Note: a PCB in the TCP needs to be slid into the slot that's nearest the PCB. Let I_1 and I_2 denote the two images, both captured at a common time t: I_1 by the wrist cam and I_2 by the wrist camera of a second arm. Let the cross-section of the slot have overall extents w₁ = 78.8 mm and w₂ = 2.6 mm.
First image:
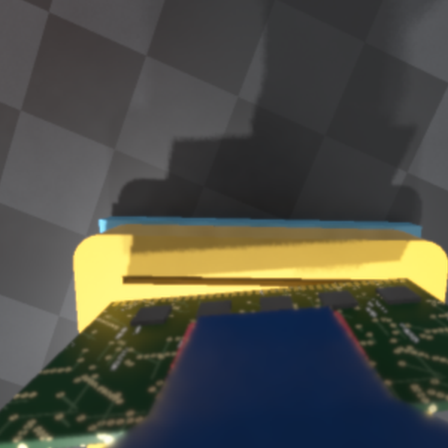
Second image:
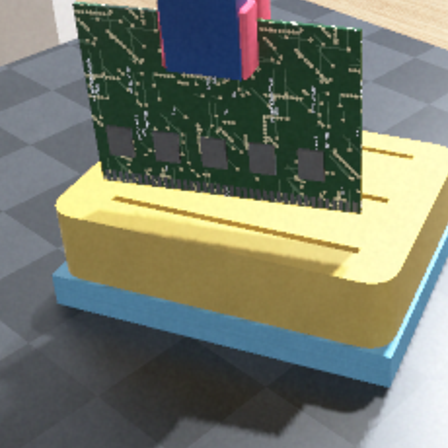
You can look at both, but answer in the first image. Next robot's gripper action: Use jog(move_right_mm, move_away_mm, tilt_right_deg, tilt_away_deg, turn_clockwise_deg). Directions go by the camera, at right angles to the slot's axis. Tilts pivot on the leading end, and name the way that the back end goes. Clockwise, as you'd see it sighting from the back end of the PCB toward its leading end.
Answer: jog(0.0, 0.0, -1, 0, 5)
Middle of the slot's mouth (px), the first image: (260, 281)
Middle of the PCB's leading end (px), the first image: (261, 291)
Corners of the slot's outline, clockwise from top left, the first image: (124, 275), (393, 279), (392, 288), (125, 284)
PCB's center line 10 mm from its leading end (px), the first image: (263, 304)
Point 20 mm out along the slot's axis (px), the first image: (262, 304)
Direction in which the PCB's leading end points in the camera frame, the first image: [-0.06, -0.21, 0.98]
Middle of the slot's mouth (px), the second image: (231, 223)
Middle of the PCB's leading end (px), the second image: (229, 195)
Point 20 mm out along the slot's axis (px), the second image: (227, 165)
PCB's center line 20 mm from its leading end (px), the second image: (223, 134)
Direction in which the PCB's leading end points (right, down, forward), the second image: [0.00, 0.85, 0.53]
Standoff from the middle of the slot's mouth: 9.7 mm
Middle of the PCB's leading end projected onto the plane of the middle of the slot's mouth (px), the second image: (231, 223)
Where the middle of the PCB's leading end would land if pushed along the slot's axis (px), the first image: (260, 281)
